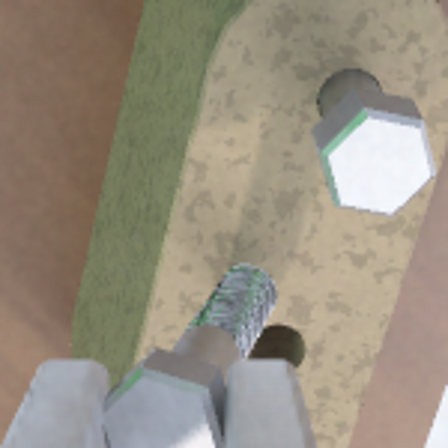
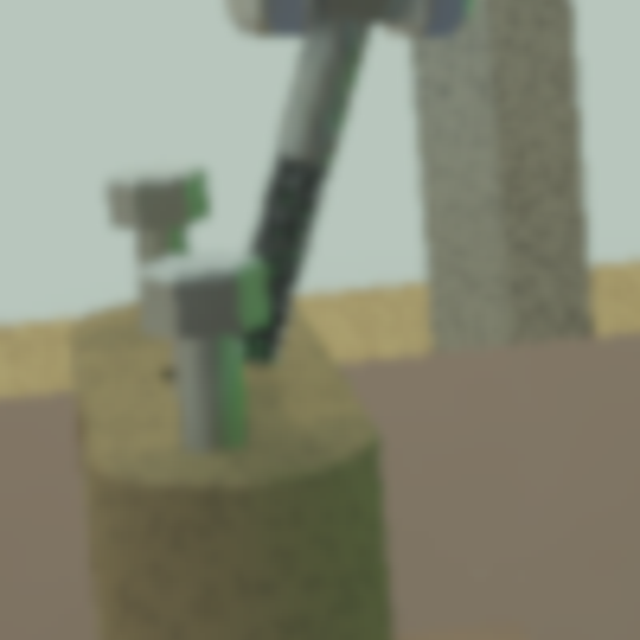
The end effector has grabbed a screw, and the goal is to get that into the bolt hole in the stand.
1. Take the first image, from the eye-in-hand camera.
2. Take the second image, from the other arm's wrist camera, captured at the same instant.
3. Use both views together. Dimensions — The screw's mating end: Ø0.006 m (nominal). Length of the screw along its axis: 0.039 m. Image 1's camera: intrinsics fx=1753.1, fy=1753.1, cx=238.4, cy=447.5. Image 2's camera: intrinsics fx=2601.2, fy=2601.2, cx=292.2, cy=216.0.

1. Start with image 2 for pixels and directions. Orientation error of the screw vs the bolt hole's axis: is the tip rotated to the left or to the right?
Left

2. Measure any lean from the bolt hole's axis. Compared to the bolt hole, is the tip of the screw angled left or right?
Left.

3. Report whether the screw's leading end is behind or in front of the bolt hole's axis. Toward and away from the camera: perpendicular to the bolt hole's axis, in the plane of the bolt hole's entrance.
In front

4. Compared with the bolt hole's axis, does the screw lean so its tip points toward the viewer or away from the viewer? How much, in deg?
Away, 5 deg

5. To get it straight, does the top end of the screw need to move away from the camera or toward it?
Away
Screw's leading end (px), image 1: (248, 292)
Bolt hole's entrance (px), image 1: (275, 351)
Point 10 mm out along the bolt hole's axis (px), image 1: (288, 401)
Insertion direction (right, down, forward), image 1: [-0.11, -0.53, 0.84]
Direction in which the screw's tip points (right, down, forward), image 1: [0.18, -0.36, 0.92]
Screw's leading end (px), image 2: (247, 356)
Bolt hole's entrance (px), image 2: (189, 372)
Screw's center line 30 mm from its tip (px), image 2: (333, 48)
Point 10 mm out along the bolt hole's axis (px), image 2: (180, 270)
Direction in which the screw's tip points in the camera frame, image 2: [-0.26, 0.94, 0.23]
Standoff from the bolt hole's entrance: 3 mm
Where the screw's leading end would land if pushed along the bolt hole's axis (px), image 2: (249, 384)
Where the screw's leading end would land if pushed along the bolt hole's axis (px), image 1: (245, 280)

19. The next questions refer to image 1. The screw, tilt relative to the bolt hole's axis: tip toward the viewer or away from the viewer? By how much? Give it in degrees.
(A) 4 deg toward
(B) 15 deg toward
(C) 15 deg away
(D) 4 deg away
C
